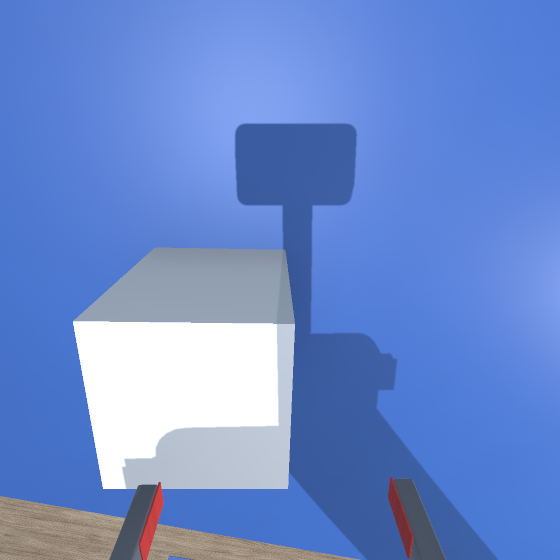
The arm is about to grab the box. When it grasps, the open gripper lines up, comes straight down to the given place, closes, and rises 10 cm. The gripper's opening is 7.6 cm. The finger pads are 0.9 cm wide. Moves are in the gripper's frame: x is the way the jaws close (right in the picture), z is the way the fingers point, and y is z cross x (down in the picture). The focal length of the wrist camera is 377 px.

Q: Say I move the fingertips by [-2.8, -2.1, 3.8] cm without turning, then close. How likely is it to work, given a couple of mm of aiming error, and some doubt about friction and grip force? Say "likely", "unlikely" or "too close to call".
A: likely
